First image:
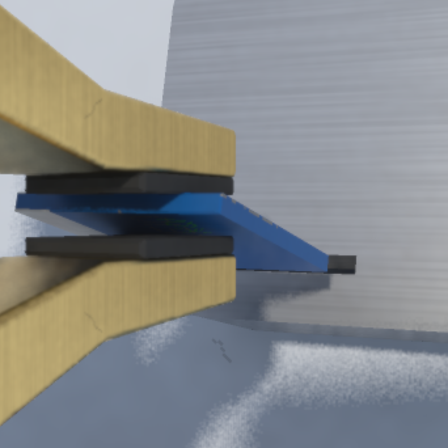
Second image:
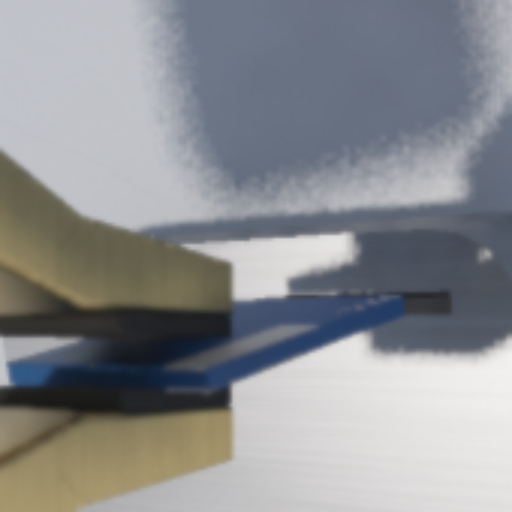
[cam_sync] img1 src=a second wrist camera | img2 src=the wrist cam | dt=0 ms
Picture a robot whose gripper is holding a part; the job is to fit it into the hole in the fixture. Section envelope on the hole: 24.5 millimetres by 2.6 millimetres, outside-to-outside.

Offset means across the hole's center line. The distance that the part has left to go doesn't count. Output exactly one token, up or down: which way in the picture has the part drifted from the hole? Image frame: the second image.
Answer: up

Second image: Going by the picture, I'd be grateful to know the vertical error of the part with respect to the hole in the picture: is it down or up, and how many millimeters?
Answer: Up, 1.4 mm

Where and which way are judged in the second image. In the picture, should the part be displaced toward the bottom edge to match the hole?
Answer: Yes
